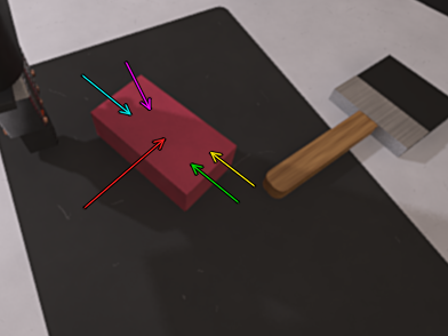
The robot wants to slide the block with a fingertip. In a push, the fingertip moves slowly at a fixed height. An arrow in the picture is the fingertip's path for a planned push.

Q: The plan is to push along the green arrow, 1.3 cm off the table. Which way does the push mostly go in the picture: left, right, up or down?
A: left

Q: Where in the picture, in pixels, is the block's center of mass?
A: [161, 139]

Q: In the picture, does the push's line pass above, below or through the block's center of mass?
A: Through it

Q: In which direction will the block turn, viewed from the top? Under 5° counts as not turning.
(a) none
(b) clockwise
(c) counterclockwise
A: a
